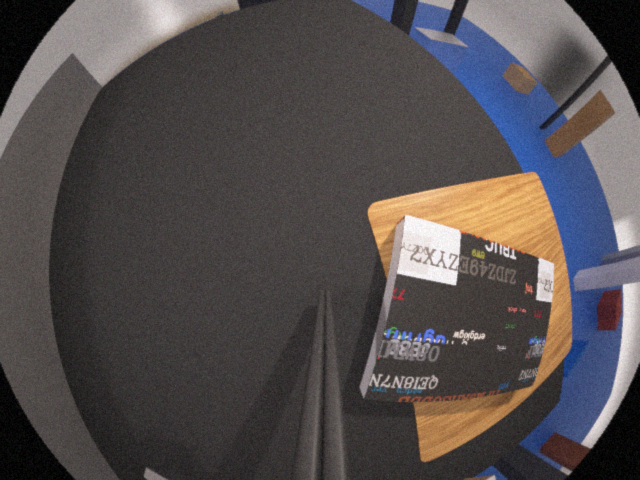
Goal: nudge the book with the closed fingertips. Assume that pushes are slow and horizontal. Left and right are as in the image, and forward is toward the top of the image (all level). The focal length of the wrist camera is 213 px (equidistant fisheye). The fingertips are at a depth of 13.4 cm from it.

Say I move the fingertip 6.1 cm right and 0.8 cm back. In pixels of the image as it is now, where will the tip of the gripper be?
(414, 303)

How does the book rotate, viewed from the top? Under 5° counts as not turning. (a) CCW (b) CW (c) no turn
c
